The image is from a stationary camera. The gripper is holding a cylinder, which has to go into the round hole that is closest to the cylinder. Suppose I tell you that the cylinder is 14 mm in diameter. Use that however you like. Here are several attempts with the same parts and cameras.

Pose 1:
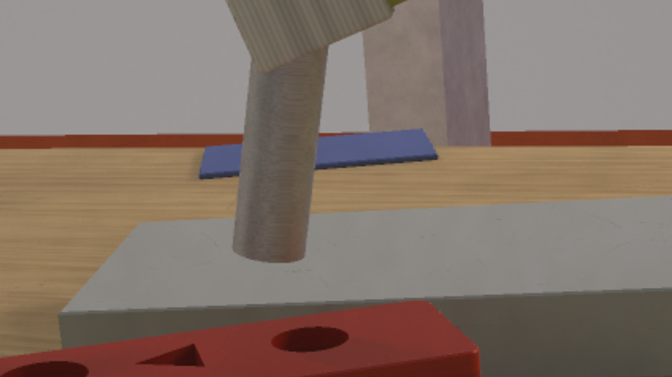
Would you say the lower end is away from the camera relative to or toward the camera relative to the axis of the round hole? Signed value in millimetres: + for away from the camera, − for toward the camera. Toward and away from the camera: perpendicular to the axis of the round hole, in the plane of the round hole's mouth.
6.0
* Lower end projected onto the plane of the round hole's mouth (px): [275, 331]
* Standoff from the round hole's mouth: 16.2 mm

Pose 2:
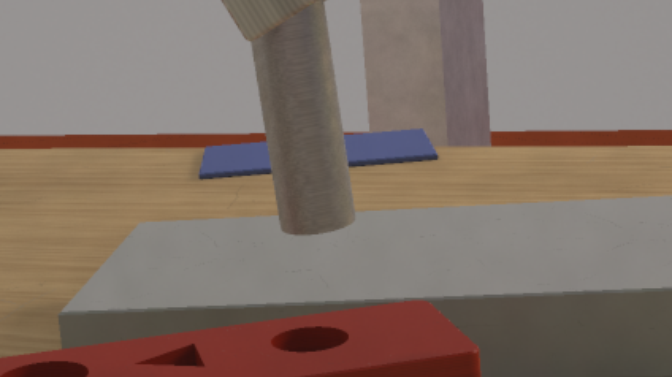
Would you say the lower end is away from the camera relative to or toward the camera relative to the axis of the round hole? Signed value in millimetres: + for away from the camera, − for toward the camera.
-1.6
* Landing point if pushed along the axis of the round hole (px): [327, 340]
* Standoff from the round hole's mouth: 22.8 mm

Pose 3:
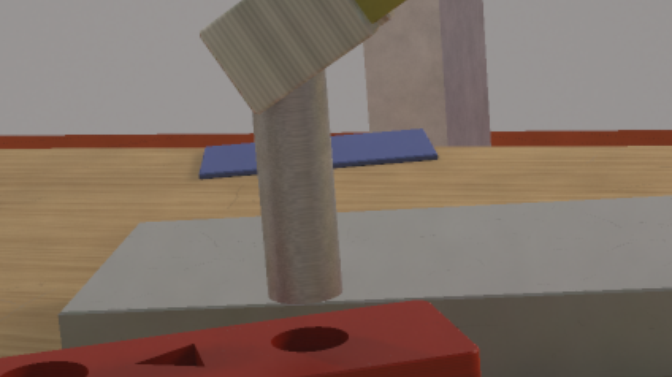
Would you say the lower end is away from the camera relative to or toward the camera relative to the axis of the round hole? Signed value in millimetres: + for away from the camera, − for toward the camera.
0.0
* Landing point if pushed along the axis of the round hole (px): [309, 339]
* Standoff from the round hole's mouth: 9.1 mm
